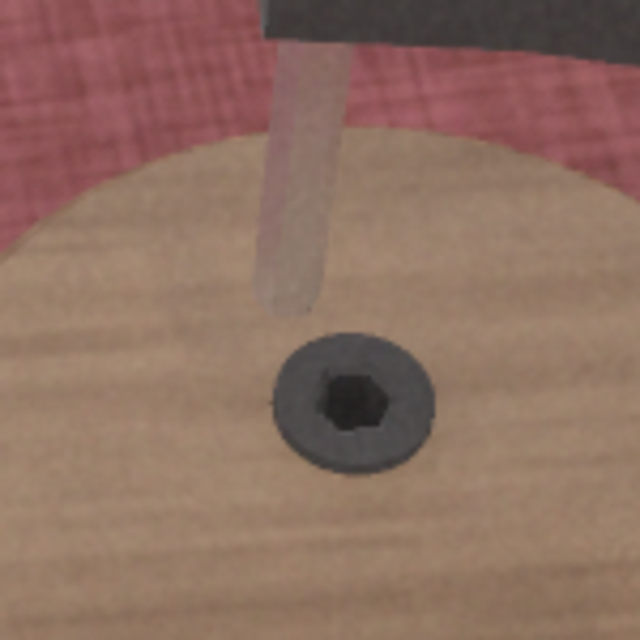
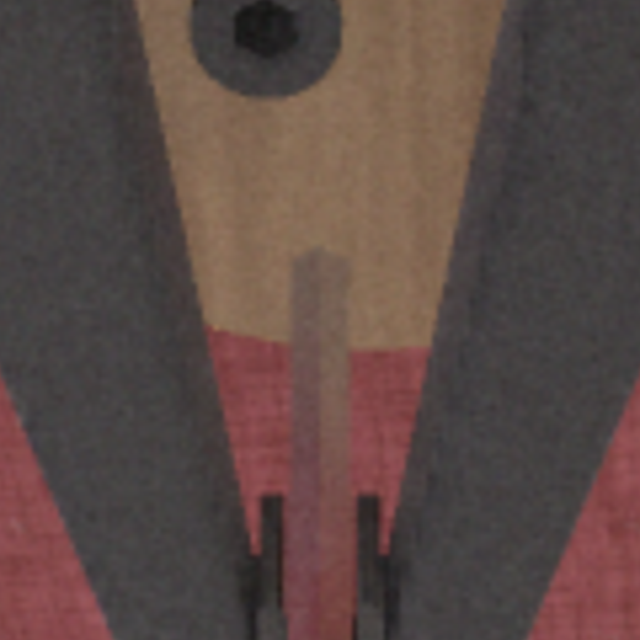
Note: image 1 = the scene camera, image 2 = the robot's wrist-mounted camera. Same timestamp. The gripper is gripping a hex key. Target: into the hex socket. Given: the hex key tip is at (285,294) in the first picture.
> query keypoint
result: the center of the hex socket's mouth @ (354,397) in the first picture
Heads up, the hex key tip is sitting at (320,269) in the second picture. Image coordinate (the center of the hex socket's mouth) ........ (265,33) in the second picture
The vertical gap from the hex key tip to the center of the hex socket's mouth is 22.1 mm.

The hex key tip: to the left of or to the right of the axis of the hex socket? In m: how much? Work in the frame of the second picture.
right, 0.005 m
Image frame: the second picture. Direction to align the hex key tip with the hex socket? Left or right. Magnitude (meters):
left, 0.005 m
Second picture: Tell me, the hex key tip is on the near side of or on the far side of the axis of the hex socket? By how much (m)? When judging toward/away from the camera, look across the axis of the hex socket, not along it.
far side, 0.008 m
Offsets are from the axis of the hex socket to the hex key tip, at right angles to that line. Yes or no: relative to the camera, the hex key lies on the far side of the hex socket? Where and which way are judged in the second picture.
Yes
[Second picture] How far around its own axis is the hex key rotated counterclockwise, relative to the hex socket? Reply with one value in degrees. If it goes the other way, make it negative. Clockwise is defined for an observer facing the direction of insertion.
-2
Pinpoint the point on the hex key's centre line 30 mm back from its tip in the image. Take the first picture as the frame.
(313,63)
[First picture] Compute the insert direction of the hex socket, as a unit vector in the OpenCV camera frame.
[-0.06, 0.60, 0.80]
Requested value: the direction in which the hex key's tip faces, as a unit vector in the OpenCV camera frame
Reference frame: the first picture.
[-0.06, 0.60, 0.80]
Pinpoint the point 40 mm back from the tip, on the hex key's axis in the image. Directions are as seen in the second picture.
(320,610)
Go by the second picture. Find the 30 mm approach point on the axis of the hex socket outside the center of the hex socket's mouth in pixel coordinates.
(261,257)
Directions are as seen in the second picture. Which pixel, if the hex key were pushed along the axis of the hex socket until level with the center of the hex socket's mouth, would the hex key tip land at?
(320,109)
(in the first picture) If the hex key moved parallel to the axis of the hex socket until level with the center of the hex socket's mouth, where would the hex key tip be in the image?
(267,448)
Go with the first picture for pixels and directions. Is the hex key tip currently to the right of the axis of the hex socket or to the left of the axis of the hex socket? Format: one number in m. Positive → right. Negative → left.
-0.007
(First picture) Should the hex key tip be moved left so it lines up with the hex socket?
no
